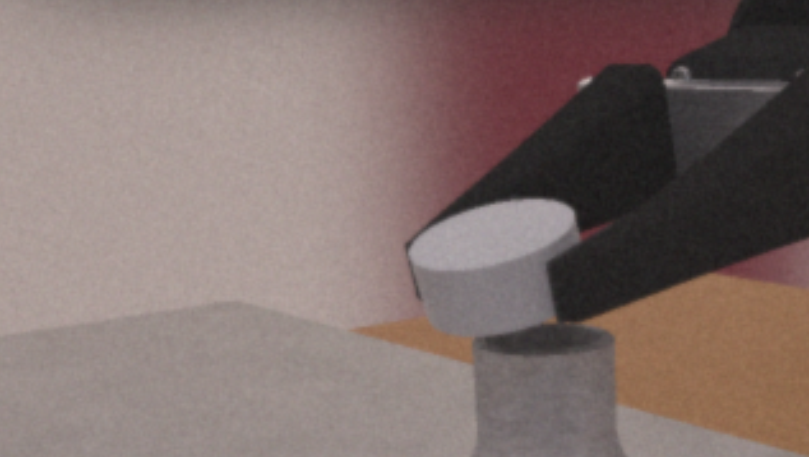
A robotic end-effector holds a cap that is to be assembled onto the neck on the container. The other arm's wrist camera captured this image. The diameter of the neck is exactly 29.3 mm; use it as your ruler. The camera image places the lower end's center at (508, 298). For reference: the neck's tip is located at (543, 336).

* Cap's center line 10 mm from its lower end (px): (496, 251)
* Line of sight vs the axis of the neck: 77.9°
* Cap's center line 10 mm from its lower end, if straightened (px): (506, 247)
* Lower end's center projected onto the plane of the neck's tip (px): (510, 345)
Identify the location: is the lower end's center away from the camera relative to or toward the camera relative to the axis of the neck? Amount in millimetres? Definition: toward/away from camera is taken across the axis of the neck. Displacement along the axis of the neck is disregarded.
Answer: Unclear from this view: probably between 10 mm toward and 1 mm away. A closer look or another angle would help.
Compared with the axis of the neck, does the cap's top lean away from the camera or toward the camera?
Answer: Toward
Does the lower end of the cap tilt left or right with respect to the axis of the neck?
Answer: Right
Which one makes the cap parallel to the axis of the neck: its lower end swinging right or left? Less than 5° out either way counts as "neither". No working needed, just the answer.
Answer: Left
